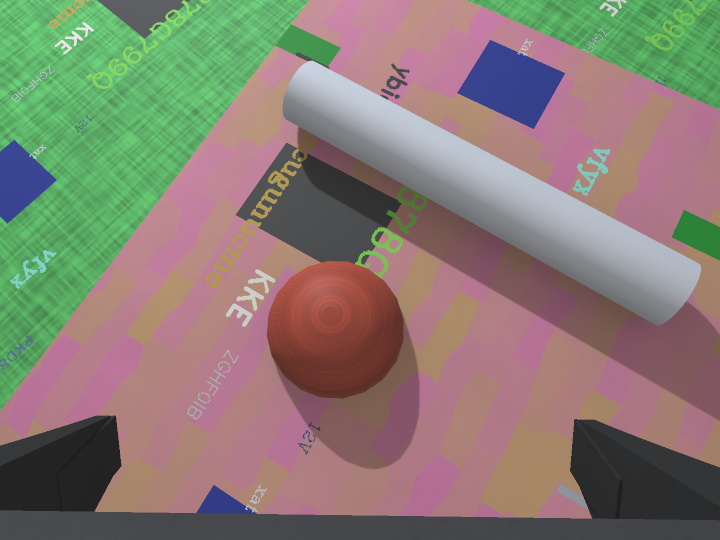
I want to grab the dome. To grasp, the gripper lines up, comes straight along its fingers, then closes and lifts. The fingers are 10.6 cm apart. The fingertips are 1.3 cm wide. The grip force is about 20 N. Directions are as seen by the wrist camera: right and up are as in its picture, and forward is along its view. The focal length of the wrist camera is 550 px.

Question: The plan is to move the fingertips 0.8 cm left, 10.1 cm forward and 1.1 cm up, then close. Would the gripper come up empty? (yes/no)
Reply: yes

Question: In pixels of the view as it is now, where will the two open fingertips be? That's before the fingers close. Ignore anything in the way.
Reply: (205, 339) and (459, 340)

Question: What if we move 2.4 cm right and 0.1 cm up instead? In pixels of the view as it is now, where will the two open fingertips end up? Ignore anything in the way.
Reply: (222, 437) and (677, 441)

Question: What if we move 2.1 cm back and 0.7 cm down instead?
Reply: (72, 507) and (614, 515)

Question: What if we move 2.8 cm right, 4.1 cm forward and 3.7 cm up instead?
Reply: (265, 282) and (609, 282)

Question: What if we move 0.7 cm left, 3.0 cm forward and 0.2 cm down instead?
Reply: (141, 416) and (508, 419)
